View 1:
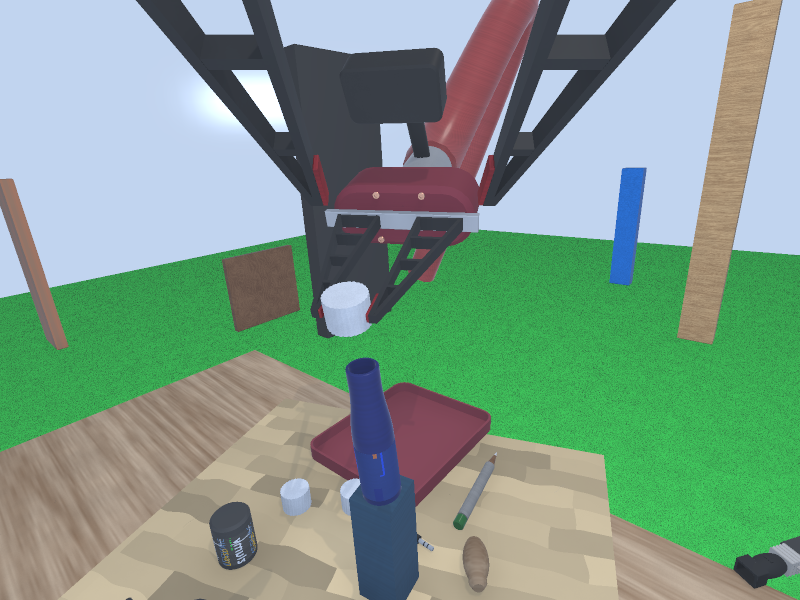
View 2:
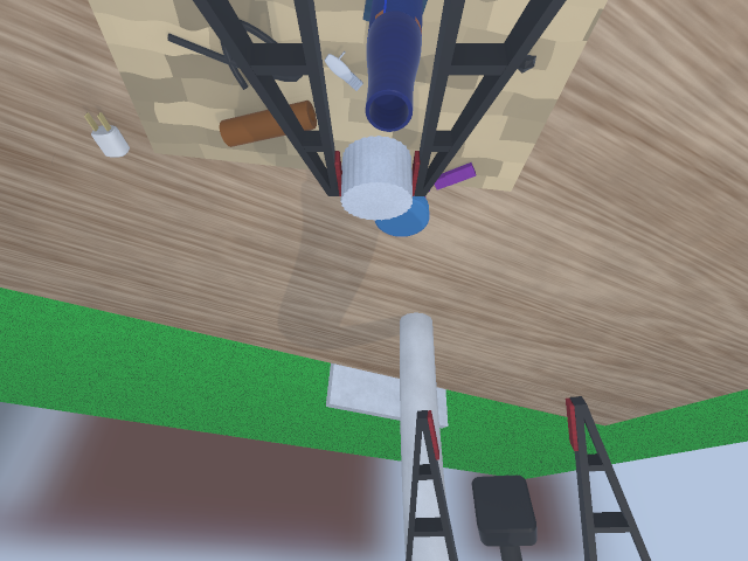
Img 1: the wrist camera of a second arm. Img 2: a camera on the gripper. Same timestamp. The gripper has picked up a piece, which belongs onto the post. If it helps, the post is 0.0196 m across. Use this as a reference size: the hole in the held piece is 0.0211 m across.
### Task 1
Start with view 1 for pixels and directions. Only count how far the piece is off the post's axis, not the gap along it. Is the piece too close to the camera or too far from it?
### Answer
Too far
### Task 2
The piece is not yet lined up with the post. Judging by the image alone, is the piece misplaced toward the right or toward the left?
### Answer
Toward the left
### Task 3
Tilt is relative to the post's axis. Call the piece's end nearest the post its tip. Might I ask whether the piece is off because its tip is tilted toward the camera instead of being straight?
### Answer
No
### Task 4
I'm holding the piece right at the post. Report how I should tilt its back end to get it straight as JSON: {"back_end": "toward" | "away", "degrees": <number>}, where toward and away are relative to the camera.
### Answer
{"back_end": "away", "degrees": 11}
